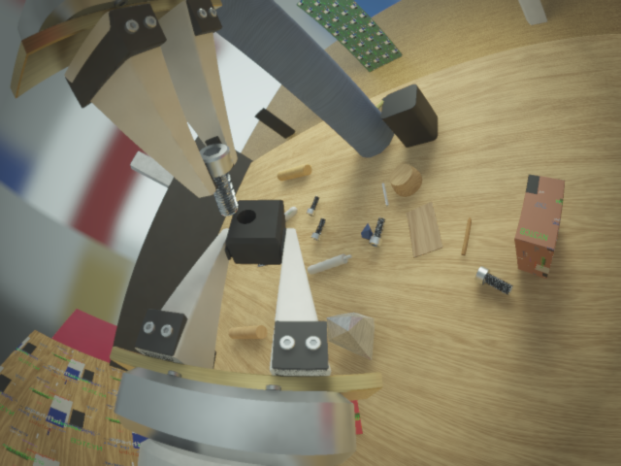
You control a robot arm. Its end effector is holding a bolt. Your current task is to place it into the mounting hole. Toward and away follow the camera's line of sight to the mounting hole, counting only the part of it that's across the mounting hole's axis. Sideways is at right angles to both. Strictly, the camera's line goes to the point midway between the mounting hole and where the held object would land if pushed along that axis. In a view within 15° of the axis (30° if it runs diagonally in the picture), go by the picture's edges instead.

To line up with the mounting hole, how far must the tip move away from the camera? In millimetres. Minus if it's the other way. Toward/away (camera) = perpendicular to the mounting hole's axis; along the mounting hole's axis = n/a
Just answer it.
-5.8

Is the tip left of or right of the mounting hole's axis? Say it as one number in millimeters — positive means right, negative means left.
-7.9

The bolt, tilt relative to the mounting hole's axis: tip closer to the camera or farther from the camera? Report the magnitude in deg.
0°

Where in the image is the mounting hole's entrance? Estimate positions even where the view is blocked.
[246, 216]

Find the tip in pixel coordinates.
[229, 209]

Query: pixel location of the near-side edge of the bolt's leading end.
[230, 215]

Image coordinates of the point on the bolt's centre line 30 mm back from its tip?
[215, 162]

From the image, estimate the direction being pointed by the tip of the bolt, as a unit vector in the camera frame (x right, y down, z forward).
[-0.01, 0.65, 0.76]

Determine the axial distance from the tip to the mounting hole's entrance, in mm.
3.0 mm

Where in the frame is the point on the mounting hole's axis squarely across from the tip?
[245, 212]

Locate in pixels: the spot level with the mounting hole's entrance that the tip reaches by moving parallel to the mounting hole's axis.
[230, 213]

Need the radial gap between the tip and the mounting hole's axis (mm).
9.8 mm
